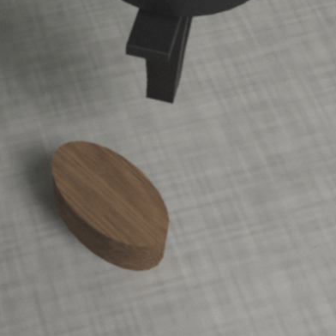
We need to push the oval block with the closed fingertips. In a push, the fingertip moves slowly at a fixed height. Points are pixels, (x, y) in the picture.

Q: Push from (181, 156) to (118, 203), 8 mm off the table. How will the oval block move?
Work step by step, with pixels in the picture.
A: In the picture, it goes mostly left.
The center of mass is at (108, 205). Projected to the push's height, it's at (108, 211).
The push's line passes through the center of mass.
Pushing left, through the center of mass, slides it with almost no turn.
Answer: It slides along with almost no turn.
